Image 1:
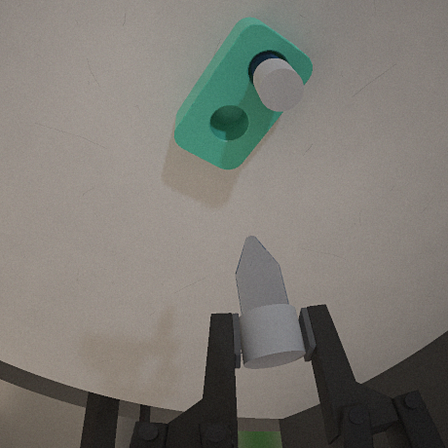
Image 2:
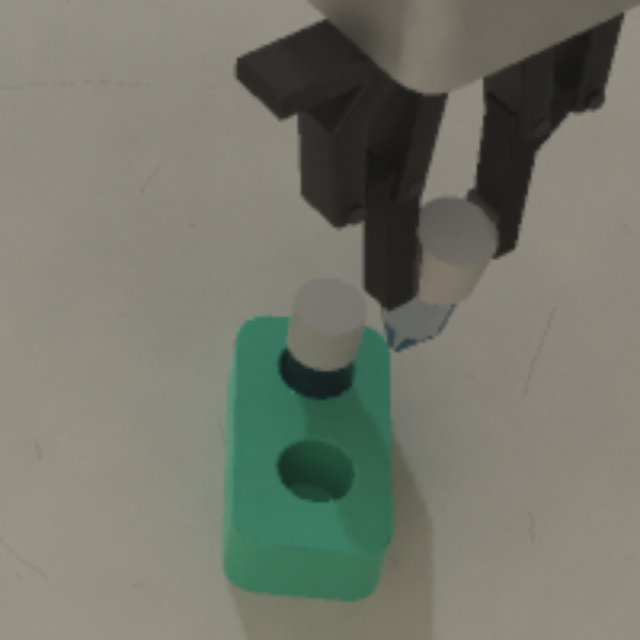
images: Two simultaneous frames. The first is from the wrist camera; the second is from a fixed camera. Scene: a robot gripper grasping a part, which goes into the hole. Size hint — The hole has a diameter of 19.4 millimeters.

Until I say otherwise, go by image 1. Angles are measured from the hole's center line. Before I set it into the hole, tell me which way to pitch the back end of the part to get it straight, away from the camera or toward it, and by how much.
Toward the camera by 9°
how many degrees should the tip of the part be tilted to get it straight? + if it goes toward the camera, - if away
-9°
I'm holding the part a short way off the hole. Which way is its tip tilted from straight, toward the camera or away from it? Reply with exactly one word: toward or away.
toward
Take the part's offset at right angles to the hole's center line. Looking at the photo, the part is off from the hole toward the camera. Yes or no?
No
